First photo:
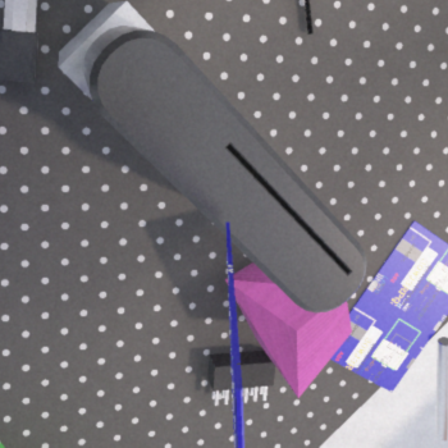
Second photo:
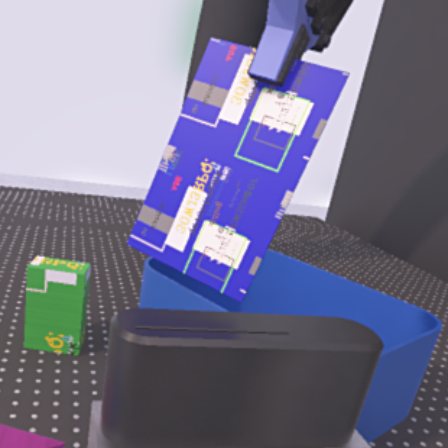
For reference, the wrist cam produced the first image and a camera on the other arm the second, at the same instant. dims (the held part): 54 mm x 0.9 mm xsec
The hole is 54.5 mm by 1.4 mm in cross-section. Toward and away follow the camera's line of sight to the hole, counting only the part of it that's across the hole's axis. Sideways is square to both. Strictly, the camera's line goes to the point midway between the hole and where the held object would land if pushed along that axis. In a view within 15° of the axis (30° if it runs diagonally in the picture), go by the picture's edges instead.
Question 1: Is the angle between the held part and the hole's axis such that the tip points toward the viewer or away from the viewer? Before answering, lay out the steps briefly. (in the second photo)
If it were straight, the held part would be seen about 71° from end-on
It's seen about 81° from end-on
Its tail end leans 81 - 71 = 10° away from the viewer, so its tip points toward the viewer
Final answer: toward

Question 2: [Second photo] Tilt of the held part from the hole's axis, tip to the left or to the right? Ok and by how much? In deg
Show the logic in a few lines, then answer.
Tip at (180, 271)
50 mm back along its center line: (234, 150)
If it were straight, that would be at (202, 140)
The difference has a component of 32.8 px to the right
At about 2.75 px/mm, that's 32.8 / 2.75 = 11.9 mm
Its tail end leans asin(11.9 / 50) = 14° that way, so its tip points to the left
Final answer: left, 14 degrees

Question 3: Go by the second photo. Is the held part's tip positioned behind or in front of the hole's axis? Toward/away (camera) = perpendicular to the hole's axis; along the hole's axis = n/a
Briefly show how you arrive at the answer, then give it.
The second photo: tip at (180, 271), hole at (214, 330)
The first photo: tip at (231, 323), hole at (292, 212)
Let g be the gap along the axis, d the offset away from the second photo's camera, and s the offset to the right in the second photo
s ≈ -15.9 mm
In the second photo it looks 19.7 mm out along the axis: 0.9 g + 0.43 d + 0.02 s = 19.7
In the first photo it looks 32.4 mm across the axis (down is positive): 0.91 d - 0.4 s = 32.4
Solving: g = 8.6 mm, d = 28.6 mm
Final answer: behind

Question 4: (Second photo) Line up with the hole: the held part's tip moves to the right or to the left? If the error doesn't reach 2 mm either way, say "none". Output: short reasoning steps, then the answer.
Tip at (180, 271), hole at (214, 330)
Gap along the axis ≈ 8.8 mm
Pushed straight in, it lands at (177, 292)
Its miss has a component of 43.0 px to the left
Scale that way ≈ 2.71 px/mm
Offset = 43.0 / 2.71 = 15.9 mm
Final answer: right

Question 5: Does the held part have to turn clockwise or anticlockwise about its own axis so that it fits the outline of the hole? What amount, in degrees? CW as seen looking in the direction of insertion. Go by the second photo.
anticlockwise, 41 degrees

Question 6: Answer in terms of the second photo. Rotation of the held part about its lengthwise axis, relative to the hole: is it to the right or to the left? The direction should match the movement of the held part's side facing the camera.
left

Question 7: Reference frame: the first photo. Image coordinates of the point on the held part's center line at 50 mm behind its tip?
(236, 434)

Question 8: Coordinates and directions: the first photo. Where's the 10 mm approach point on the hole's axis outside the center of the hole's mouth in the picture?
(307, 225)

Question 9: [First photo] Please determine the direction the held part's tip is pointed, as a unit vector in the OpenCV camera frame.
[0.03, -0.07, 1.00]

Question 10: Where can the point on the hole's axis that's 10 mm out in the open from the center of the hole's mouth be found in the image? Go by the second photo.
(220, 303)

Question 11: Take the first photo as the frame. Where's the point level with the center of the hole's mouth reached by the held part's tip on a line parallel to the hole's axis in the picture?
(222, 307)

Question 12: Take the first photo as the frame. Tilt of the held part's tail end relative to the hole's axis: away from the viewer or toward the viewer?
toward

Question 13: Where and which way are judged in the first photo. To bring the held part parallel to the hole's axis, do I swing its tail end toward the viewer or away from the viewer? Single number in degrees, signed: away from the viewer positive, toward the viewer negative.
16
